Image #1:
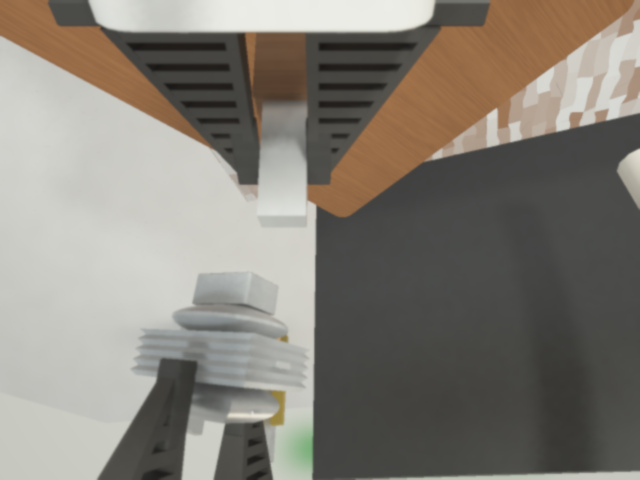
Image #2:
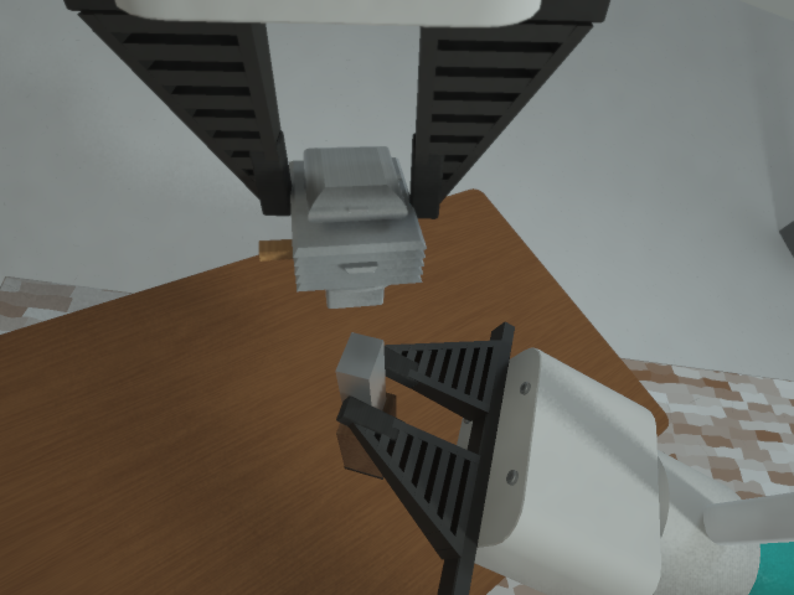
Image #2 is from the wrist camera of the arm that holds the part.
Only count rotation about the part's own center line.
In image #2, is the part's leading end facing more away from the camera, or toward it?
Away
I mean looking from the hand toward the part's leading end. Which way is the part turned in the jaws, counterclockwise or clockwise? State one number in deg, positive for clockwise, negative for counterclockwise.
-10
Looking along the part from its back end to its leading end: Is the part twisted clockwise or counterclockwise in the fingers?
Counterclockwise
